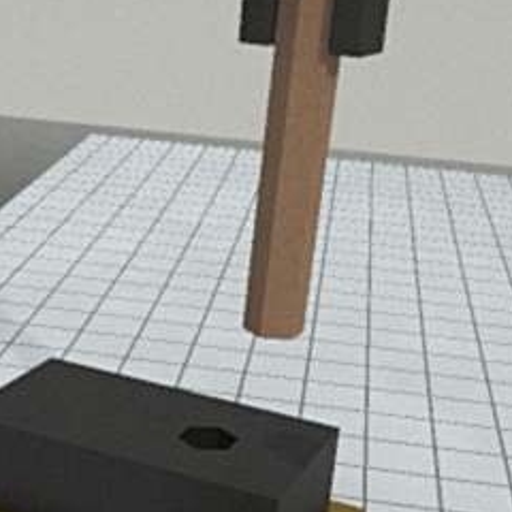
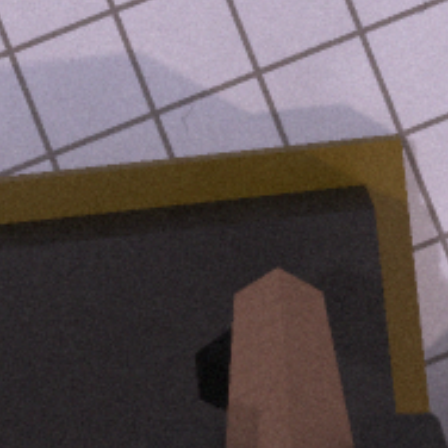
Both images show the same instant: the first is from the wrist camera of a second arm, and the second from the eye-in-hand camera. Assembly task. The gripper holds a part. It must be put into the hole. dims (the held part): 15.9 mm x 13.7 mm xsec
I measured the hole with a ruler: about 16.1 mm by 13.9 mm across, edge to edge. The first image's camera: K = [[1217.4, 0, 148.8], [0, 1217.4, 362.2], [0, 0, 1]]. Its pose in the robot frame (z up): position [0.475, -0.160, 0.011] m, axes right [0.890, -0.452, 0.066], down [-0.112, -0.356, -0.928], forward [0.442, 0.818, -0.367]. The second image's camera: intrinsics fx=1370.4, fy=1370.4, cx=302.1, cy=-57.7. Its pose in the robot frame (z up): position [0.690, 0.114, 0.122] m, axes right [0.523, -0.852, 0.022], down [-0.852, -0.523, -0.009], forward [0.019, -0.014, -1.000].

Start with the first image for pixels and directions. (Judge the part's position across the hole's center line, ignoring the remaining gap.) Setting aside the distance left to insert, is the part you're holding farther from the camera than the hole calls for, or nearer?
Farther
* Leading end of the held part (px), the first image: [272, 329]
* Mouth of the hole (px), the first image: [208, 438]
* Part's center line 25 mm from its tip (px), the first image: [284, 235]
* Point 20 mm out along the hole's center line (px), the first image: [214, 365]
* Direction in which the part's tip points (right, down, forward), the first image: [-0.08, 0.92, 0.37]
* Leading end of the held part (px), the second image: [278, 318]
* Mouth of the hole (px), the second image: [236, 372]
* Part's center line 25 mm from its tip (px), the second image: [282, 366]
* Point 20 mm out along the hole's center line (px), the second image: [233, 410]
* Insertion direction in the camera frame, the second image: [-0.02, 0.01, 1.00]
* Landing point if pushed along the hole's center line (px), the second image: [278, 278]
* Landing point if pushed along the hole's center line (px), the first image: [262, 424]
